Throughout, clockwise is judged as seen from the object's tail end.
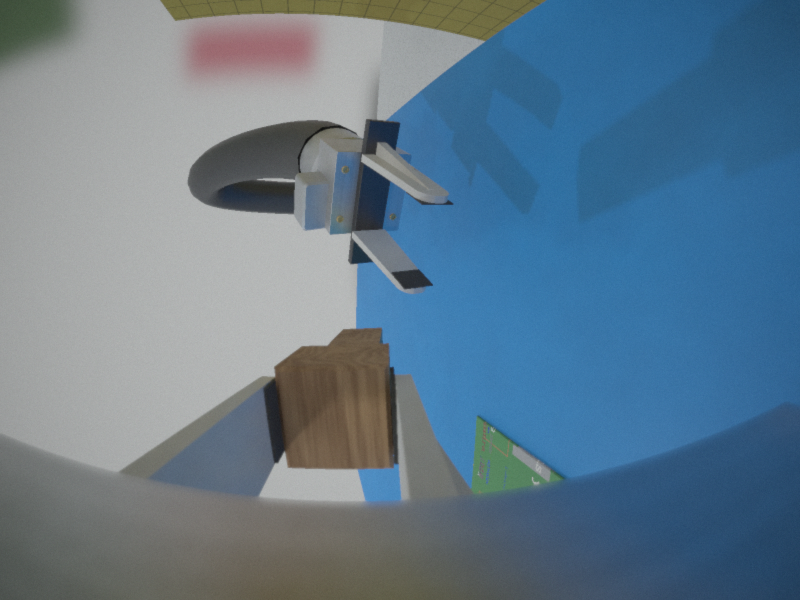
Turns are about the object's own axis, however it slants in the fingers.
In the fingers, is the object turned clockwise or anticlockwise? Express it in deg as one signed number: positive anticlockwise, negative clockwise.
1
